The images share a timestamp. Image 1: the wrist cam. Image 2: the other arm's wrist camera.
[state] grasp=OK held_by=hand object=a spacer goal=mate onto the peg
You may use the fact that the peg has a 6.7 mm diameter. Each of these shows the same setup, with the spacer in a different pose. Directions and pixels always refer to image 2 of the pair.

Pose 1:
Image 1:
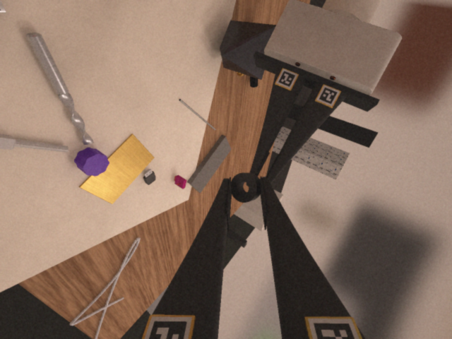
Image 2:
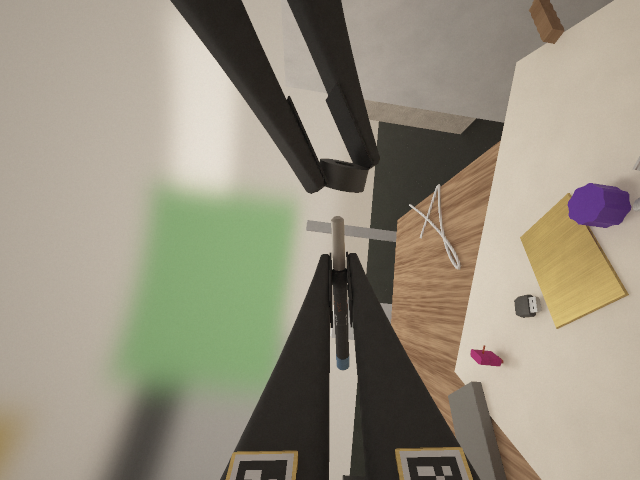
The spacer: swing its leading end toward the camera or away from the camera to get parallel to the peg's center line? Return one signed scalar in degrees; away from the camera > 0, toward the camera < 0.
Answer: 6.3

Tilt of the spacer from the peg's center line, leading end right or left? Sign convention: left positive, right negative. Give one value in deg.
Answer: 14.0

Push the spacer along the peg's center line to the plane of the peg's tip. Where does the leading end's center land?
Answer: [341, 218]

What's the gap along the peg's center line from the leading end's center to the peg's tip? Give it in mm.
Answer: 17.0 mm

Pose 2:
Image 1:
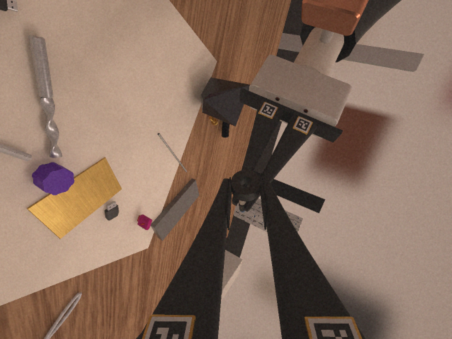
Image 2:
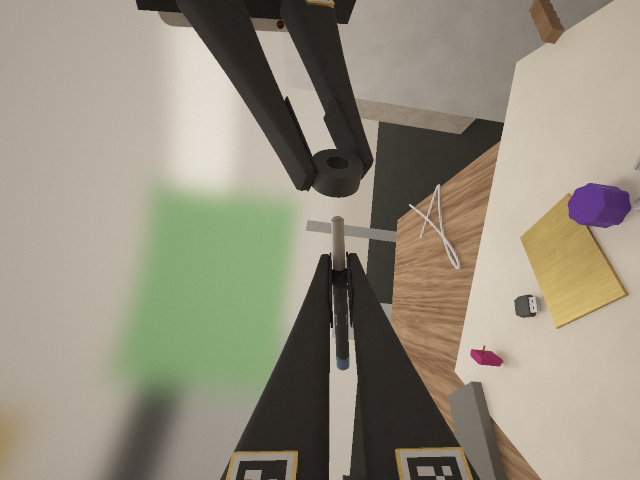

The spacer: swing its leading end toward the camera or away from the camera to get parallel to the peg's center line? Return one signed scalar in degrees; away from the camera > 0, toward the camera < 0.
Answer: -19.9

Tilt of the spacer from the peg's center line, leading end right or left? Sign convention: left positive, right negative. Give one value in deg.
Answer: 9.0

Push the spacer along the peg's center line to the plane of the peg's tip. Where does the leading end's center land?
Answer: [336, 221]

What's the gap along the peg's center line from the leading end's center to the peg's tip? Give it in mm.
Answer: 19.7 mm
